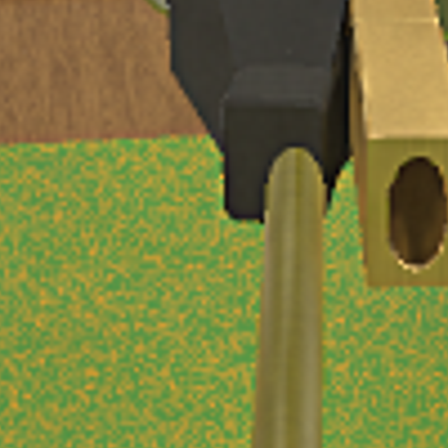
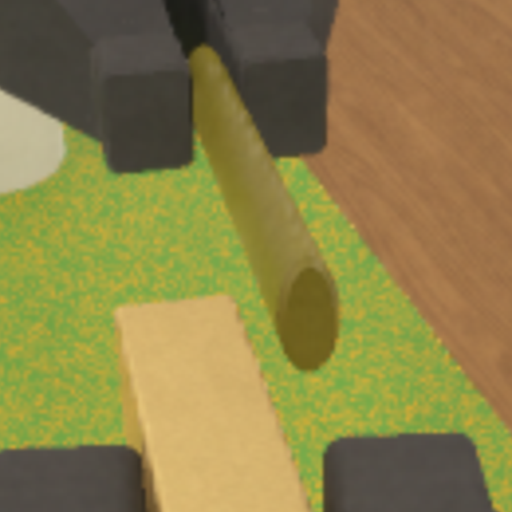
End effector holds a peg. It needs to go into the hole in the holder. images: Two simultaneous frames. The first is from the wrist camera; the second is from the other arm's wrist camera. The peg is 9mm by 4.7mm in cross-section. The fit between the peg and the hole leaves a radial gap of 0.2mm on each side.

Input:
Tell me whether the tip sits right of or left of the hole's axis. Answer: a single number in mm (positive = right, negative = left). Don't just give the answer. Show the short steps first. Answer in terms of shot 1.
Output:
Tip at (296, 197), hole at (417, 214)
Gap along the axis ≈ 2.2 mm
Pushed straight in, it lands at (295, 186)
Its miss has a component of 118.1 px left
Scale that way ≈ 12.39 px/mm
Offset = 118.1 / 12.39 = 9.5 mm
Answer: -9.5
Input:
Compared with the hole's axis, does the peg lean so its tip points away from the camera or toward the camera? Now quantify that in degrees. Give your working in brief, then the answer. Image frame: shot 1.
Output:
If it were straight, the peg would be seen about 22° from end-on
It's seen about 28° from end-on
Its rear end leans 28 - 22 = 6° away from the camera, so its tip points toward the camera
Answer: Toward, 6°
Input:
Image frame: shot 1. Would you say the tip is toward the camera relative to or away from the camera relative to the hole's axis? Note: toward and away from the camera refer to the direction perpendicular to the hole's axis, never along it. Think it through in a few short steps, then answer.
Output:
Shot 1: tip at (296, 197), hole at (417, 214)
Shot 2: tip at (310, 319), hole at (179, 381)
Let g be the gap along the axis, d the offset away from shot 1's camera, and s the offset to the right in shot 1
s ≈ -9.5 mm
In shot 1 it looks -3.2 mm out along the axis: 0.4 g + 0.91 d + 0.08 s = -3.2
In shot 2 it looks 1.8 mm out along the axis: 0.53 g - 0.81 d + 0.24 s = 1.8
Solving: g = 2.2 mm, d = -3.6 mm
Answer: Toward
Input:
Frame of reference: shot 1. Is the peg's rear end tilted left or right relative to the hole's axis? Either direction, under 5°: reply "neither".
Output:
neither
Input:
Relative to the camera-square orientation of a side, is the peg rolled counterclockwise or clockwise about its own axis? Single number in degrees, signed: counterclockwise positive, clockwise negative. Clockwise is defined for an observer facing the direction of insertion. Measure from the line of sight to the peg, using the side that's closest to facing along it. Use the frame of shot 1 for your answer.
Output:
3
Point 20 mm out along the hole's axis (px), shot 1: (437, 327)
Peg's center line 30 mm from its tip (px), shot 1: (288, 422)
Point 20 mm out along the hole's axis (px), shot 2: (143, 253)
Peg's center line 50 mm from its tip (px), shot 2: (221, 123)
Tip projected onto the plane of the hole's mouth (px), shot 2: (317, 334)
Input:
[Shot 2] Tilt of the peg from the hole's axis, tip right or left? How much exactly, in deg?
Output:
0°
